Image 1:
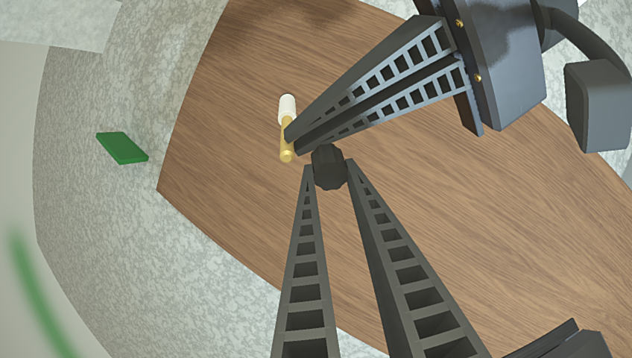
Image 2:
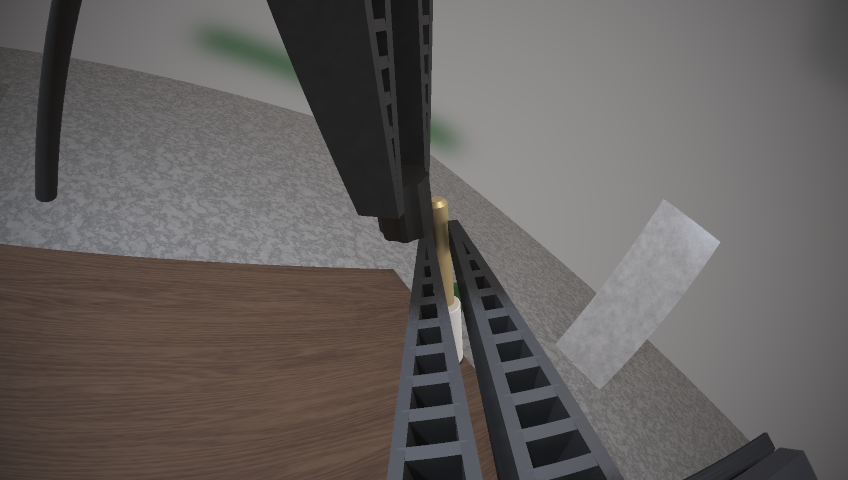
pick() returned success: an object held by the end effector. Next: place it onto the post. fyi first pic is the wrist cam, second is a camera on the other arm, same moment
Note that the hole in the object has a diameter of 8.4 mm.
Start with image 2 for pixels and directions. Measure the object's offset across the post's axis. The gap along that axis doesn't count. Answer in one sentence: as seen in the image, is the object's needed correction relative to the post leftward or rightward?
Its needed correction is rightward.
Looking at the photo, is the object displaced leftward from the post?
Yes
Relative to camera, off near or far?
Near
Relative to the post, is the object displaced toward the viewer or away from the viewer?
Toward the viewer
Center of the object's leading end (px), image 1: (326, 157)
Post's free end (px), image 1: (287, 158)
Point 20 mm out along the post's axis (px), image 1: (287, 179)
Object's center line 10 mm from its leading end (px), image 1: (328, 166)
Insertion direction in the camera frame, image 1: [-0.10, -0.56, 0.82]
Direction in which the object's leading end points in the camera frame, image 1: [-0.10, -0.57, 0.82]
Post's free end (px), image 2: (436, 199)
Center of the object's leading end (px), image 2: (407, 228)
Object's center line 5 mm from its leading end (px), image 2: (405, 215)
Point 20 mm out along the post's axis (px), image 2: (431, 149)
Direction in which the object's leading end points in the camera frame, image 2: [0.10, 0.84, 0.54]
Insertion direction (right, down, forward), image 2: [0.10, 0.84, 0.54]
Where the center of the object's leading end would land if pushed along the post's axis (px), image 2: (407, 229)
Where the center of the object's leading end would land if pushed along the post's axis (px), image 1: (326, 156)
